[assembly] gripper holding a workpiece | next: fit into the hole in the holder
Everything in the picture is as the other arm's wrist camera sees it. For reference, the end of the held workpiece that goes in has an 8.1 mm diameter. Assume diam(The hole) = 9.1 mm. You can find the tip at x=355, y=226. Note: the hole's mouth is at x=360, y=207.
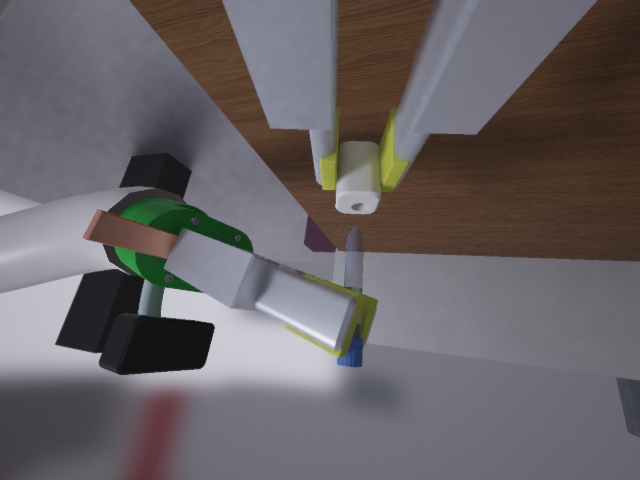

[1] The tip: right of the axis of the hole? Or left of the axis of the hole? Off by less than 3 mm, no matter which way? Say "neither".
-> neither
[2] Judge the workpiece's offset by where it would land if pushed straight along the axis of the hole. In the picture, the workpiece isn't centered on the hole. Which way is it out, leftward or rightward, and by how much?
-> Leftward, 2 mm
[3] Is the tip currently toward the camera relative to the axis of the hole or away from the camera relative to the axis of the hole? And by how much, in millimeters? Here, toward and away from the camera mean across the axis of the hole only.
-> away, 1 mm
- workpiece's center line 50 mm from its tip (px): x=350, y=338
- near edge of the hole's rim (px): x=360, y=203
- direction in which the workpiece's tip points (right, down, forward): [0.08, -0.94, 0.33]
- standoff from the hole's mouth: 10 mm
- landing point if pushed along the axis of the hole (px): x=356, y=207
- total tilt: 2°
